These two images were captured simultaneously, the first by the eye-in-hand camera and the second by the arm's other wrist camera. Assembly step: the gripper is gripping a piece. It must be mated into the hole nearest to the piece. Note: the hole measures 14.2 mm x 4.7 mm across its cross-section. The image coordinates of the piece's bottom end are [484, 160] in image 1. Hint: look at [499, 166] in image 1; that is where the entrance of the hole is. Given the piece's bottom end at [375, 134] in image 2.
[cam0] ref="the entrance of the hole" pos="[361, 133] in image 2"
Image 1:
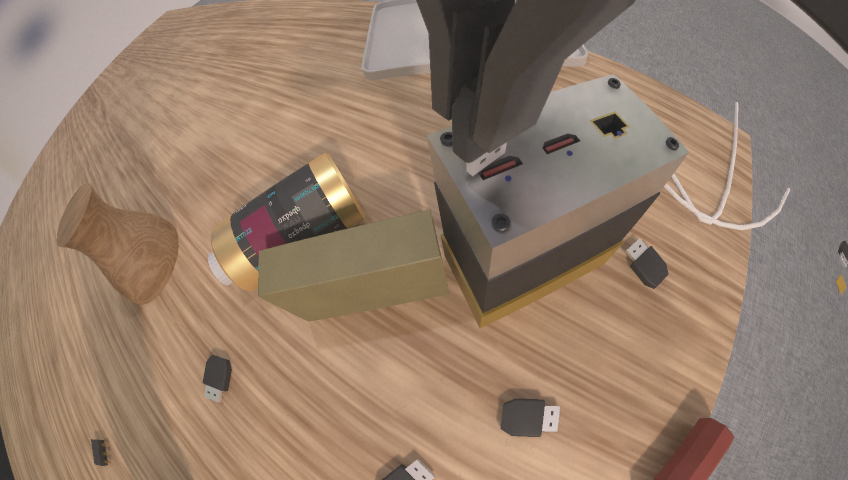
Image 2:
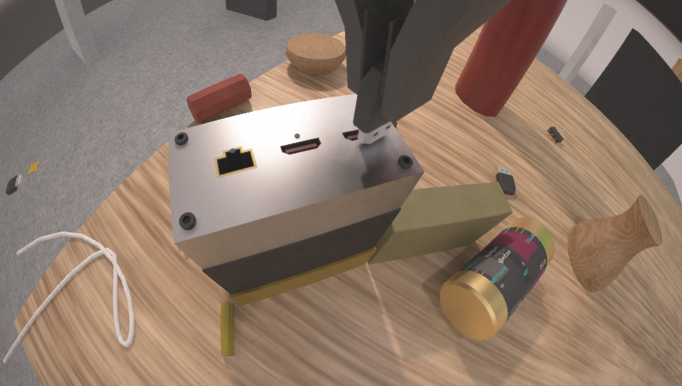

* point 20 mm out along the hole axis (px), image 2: [374, 91]
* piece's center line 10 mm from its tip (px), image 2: [380, 115]
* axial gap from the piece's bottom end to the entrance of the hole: 1.7 mm
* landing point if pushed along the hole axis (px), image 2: [374, 137]
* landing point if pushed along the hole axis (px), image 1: [483, 163]

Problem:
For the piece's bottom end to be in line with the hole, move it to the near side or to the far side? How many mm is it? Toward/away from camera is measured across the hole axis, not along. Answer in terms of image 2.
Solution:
0.0 mm

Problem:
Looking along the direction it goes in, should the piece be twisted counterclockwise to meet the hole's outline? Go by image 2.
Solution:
No.

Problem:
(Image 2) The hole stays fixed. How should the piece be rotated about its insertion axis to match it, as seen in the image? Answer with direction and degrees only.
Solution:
clockwise 16.8 degrees

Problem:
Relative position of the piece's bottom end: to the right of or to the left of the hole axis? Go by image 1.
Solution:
left

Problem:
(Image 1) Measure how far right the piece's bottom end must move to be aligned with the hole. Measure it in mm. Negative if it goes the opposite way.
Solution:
4.9
